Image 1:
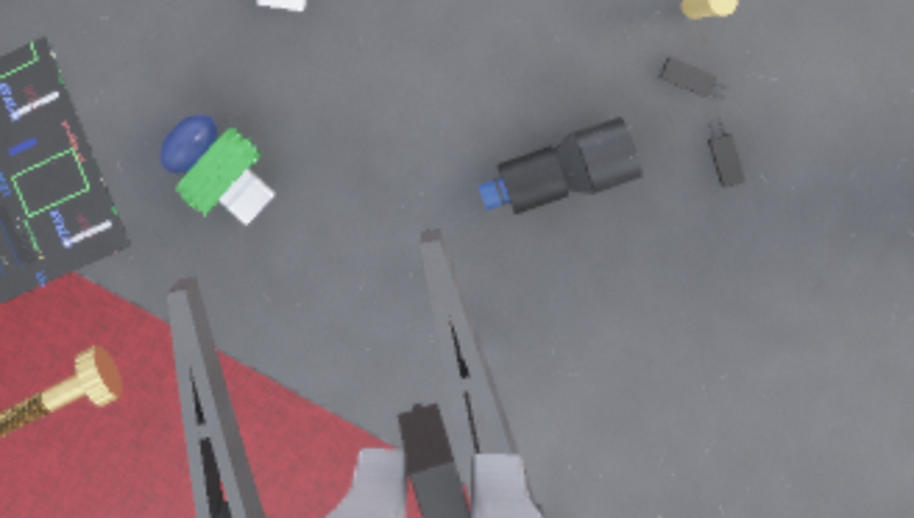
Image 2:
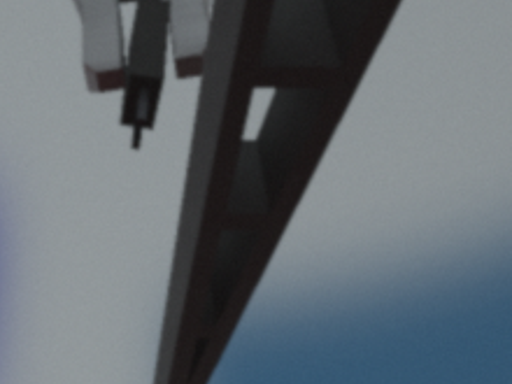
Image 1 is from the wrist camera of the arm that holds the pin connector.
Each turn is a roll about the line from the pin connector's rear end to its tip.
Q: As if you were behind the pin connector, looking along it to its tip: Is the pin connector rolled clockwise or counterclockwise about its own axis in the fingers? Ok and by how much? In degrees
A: counterclockwise, 18°

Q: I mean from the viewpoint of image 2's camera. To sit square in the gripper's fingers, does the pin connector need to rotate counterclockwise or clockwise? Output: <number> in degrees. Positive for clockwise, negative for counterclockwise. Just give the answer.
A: -18

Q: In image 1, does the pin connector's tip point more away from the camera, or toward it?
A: away

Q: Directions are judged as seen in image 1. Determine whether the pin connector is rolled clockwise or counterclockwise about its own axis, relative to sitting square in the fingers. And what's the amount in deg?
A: counterclockwise, 18°

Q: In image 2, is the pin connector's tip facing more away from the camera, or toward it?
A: toward
